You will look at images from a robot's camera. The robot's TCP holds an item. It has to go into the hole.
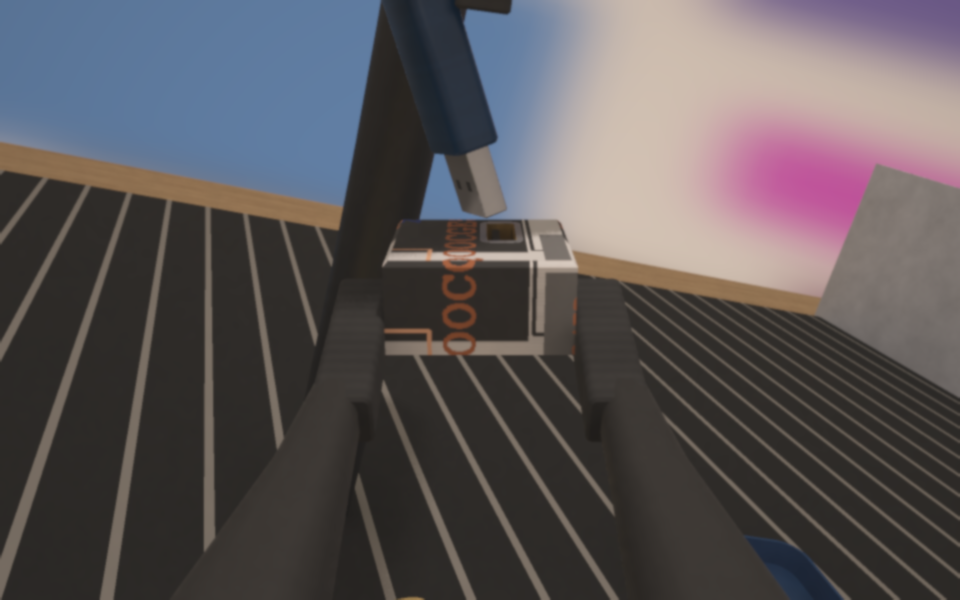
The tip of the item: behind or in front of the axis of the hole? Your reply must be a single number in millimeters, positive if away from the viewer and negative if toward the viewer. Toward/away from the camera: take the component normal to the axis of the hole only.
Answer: 1.8

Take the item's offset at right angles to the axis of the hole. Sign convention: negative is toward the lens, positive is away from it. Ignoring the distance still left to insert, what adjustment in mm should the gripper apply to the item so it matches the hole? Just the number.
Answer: -1.8

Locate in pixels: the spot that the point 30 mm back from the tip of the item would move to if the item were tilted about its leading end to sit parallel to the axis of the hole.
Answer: x=484, y=37

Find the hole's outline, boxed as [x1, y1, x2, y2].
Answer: [486, 223, 516, 241]

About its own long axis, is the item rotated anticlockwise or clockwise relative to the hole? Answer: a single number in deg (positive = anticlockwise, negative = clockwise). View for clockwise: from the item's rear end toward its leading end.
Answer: 22

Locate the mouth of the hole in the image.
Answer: x=500, y=231

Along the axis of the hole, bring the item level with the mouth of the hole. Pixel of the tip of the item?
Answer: x=484, y=229

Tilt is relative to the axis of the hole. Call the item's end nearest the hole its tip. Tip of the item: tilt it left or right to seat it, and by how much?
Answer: Left by 17°

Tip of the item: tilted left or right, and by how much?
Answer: Right by 17°

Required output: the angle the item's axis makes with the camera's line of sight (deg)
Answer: 78°

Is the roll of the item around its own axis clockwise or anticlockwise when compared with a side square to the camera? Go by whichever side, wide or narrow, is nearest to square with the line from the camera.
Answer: anticlockwise

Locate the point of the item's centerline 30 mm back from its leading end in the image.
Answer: x=432, y=45

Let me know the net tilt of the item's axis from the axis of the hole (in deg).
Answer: 17°
